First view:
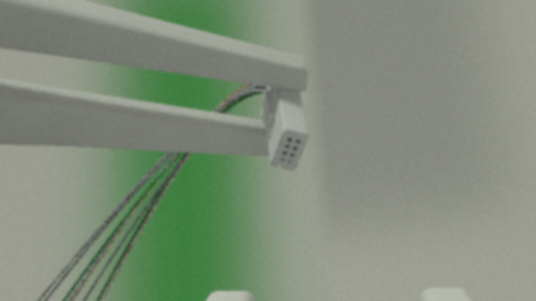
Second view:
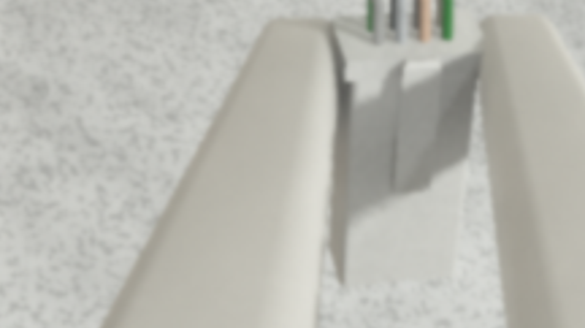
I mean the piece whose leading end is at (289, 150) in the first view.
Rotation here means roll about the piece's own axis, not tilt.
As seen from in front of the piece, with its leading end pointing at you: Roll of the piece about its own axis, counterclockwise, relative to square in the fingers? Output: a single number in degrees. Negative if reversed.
-13
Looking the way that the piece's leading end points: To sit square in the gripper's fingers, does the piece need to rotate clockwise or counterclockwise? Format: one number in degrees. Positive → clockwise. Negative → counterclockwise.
13
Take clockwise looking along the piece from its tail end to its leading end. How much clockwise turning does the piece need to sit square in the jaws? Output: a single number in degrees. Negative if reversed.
13
